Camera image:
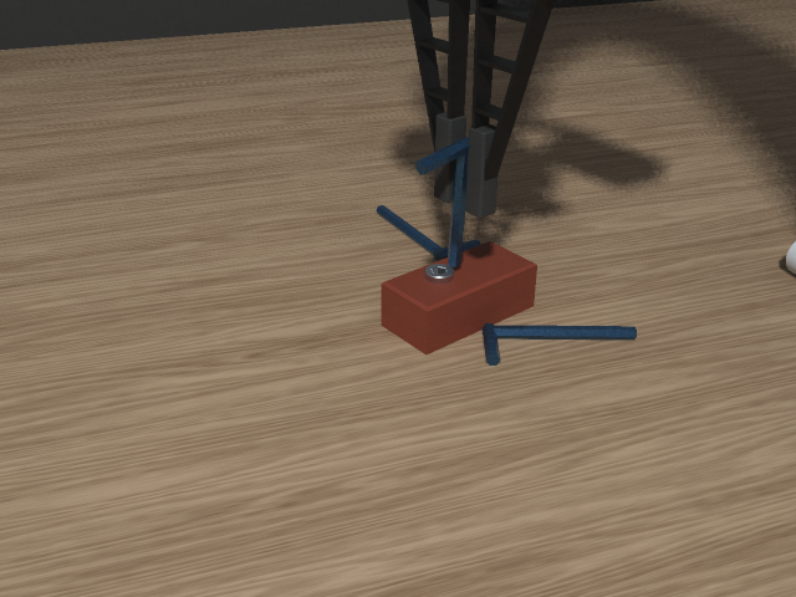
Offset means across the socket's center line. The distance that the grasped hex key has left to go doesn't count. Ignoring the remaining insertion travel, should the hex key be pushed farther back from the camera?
No.
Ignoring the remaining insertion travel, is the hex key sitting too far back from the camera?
Yes.
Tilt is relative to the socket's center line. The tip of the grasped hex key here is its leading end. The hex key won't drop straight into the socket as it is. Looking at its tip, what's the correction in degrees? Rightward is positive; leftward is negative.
+2°
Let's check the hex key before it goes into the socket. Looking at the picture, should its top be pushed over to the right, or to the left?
Left
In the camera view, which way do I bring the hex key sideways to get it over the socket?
To the left
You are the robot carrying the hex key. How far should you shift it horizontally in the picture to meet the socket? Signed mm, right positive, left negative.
-6.4 mm
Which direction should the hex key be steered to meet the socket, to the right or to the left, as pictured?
It should be steered to the left.
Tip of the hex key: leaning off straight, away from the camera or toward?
Away
